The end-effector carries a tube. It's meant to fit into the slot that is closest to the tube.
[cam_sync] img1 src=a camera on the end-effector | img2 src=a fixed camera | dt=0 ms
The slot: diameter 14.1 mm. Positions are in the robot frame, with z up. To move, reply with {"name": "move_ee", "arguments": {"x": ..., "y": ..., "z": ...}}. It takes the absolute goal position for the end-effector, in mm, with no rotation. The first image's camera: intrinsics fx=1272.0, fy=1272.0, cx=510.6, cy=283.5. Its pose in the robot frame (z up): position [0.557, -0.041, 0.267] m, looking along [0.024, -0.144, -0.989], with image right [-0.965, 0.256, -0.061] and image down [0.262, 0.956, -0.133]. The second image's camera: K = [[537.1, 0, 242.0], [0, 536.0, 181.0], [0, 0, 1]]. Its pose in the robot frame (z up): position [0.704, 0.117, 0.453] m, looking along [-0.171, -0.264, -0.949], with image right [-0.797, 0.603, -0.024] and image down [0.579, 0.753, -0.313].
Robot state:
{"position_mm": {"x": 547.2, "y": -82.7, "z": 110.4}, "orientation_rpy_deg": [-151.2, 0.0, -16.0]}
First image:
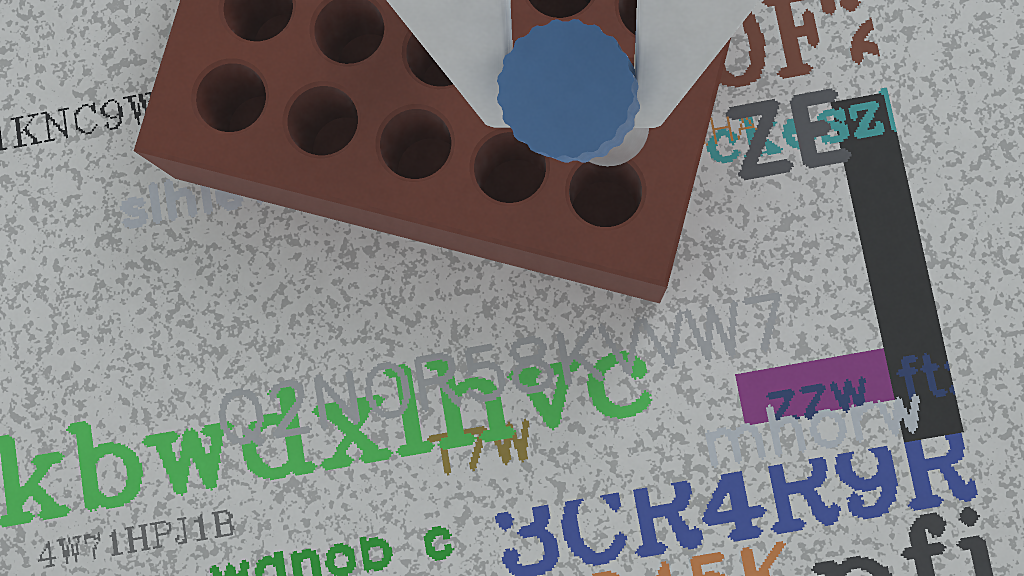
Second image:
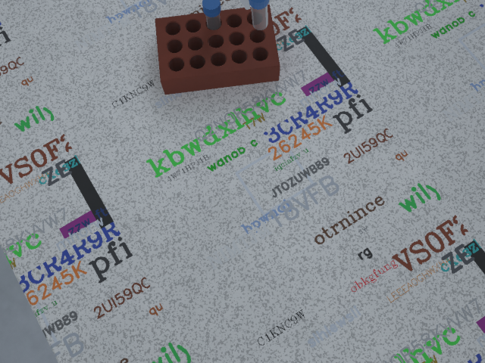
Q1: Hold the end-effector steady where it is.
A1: {"name": "move_ee", "arguments": {"x": 547.2, "y": -82.7, "z": 110.4}}
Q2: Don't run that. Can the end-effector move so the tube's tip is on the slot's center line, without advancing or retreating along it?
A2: {"name": "move_ee", "arguments": {"x": 547.4, "y": -81.8, "z": 110.4}}
